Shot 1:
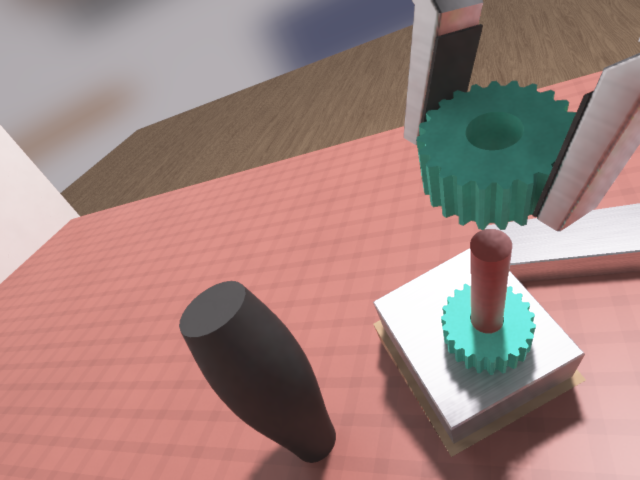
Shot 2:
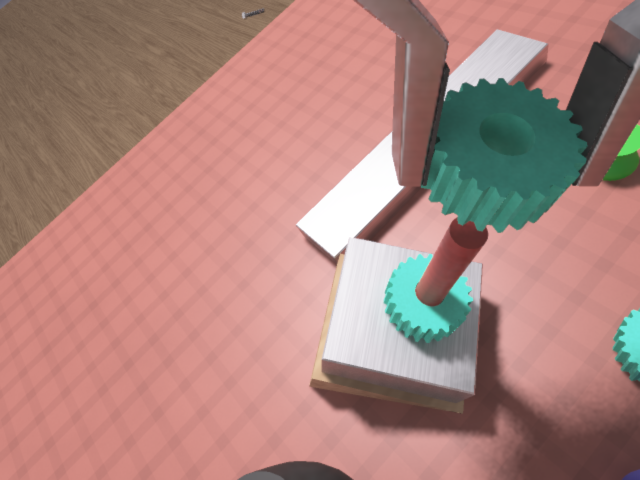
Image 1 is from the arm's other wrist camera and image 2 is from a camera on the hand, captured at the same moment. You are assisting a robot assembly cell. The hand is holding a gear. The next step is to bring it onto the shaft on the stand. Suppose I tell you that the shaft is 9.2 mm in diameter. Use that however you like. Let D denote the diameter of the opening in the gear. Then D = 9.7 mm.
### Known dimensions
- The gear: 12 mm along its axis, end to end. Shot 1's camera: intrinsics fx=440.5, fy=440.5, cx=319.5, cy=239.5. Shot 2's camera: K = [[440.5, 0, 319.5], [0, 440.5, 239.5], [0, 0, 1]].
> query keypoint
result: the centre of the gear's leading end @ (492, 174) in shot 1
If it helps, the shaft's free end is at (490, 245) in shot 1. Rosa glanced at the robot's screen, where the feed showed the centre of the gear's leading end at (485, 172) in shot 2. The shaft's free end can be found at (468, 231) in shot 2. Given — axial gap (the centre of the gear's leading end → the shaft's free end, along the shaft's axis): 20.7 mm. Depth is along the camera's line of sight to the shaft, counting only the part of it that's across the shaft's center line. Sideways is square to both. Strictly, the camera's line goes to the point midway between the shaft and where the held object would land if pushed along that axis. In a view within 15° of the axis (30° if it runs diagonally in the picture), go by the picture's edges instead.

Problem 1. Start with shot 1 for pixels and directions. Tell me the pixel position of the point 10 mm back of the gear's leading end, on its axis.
(493, 137)
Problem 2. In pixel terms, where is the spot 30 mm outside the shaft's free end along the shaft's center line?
(495, 153)
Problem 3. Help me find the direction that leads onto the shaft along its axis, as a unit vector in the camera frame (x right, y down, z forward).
[0.28, 0.55, 0.79]
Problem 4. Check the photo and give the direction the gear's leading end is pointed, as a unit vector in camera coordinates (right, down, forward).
[0.28, 0.55, 0.79]
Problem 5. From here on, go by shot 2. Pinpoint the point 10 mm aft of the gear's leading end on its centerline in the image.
(503, 139)
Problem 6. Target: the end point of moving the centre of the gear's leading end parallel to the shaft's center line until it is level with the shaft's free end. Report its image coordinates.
(456, 222)
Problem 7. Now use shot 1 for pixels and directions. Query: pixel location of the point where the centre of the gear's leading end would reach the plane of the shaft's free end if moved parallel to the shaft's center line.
(489, 232)
